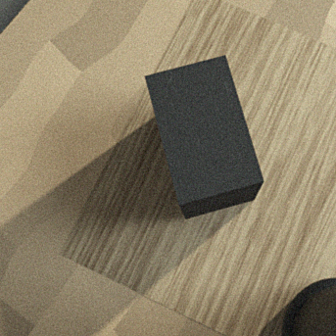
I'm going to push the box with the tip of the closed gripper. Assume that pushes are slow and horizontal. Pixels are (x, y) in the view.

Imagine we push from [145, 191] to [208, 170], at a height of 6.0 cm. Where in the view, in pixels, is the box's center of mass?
[204, 143]

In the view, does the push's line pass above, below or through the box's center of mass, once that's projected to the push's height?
Below it

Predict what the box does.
It slides, and turns counterclockwise by about 30° (seen from above).
